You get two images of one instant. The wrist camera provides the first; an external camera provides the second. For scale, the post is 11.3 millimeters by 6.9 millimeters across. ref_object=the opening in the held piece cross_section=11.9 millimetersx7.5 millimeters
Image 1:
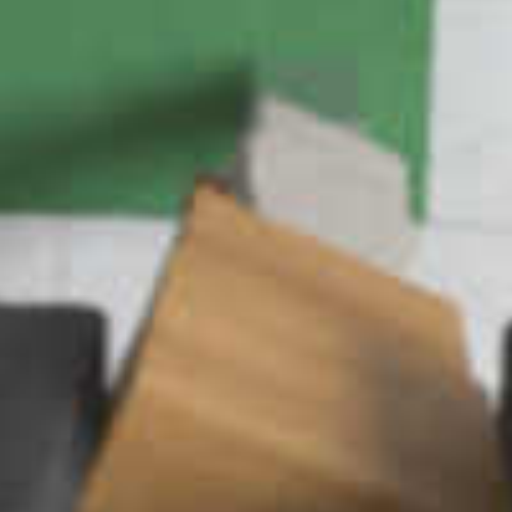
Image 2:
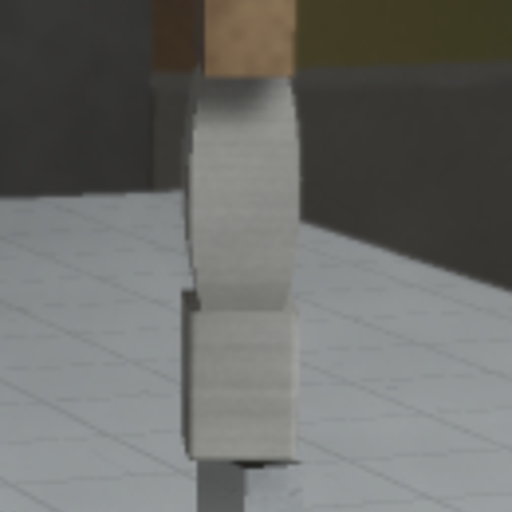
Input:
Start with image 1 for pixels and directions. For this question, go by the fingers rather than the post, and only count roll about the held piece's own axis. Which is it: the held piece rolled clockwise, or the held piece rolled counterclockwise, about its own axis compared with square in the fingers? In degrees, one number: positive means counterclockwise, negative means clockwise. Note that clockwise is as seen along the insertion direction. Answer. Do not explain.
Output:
-23
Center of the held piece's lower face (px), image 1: (310, 176)
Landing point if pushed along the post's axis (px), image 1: (310, 173)

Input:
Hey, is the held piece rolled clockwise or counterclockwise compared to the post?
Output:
Clockwise

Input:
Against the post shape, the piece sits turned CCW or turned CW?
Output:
CW
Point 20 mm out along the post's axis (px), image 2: (256, 269)
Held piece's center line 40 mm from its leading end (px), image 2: (241, 66)
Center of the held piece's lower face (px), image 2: (237, 445)

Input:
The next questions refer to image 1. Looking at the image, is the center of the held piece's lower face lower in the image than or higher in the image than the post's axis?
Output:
Lower

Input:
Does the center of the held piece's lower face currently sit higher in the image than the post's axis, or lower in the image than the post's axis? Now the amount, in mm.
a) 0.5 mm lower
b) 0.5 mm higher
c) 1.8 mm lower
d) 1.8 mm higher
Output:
c
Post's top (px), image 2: (250, 455)
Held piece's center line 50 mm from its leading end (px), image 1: (305, 328)
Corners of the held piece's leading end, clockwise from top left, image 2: (179, 431), (285, 431), (296, 461), (187, 461)

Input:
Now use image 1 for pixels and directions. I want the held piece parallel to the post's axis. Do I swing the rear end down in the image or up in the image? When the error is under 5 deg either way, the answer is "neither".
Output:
neither
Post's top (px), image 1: (308, 156)
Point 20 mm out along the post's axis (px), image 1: (309, 204)
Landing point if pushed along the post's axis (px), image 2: (236, 457)
